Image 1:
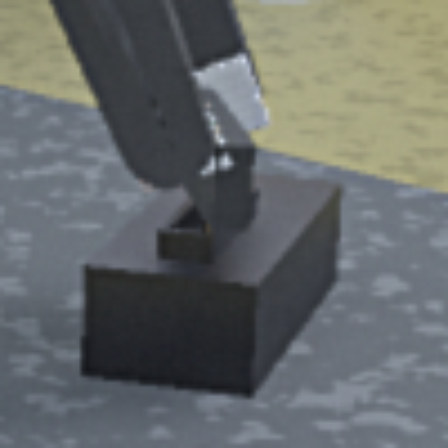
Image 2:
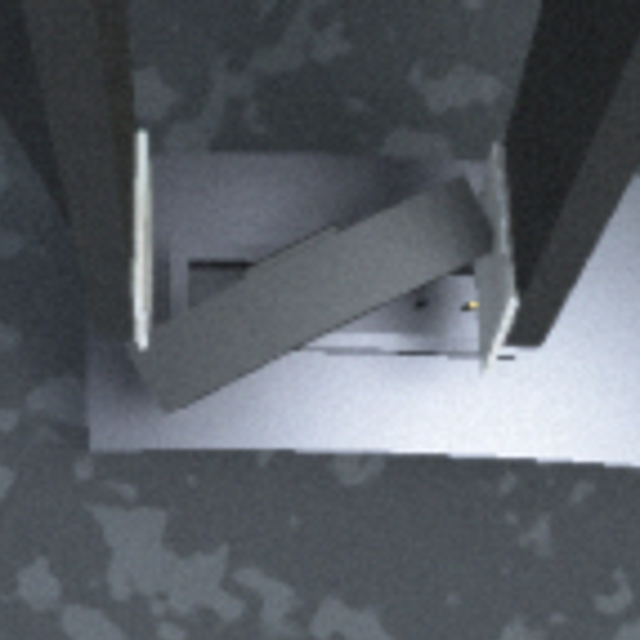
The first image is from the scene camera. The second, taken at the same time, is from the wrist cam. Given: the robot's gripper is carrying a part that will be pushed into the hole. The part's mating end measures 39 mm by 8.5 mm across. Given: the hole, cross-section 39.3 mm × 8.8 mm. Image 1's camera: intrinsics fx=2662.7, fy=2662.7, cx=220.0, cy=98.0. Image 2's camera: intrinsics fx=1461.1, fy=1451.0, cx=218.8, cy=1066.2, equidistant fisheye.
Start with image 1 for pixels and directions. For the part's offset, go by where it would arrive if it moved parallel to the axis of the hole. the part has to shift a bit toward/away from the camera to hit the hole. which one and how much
away, 5.2 mm

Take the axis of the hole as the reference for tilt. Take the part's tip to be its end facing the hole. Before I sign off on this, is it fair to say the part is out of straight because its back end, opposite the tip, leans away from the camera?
No

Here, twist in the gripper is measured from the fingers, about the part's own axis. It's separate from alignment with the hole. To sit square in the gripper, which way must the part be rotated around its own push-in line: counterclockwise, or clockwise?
It must be rotated clockwise, by 29 degrees.

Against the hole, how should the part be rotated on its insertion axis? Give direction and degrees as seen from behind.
Clockwise 29°

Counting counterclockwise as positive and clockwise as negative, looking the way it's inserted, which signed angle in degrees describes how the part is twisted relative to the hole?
29°
